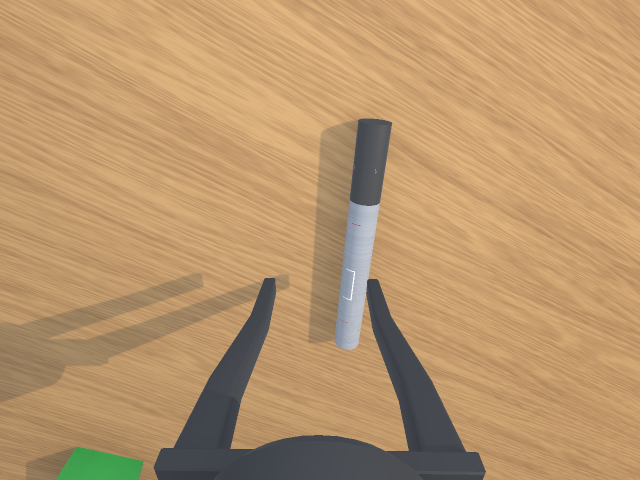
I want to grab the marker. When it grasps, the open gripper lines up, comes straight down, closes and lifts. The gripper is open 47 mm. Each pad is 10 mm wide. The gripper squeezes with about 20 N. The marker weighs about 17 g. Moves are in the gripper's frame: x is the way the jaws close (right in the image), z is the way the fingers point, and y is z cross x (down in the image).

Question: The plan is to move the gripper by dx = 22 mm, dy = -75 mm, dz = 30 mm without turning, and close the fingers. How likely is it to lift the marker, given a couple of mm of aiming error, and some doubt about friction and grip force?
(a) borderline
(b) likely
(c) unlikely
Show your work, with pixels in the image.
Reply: Open fingertips: (319, 126) and (414, 127)
Their height above the table: 4 mm
Way in: clear.
The fingers overlap it by 13 mm from their tips.
Width at the pads: 15 mm
Once gripped, the pads press on it head-on.
Weight: about 17 g
Center of mass: (358, 248), 67 mm horizontally from the middle of where it's gripped
The pads can hold that.
Answer: b
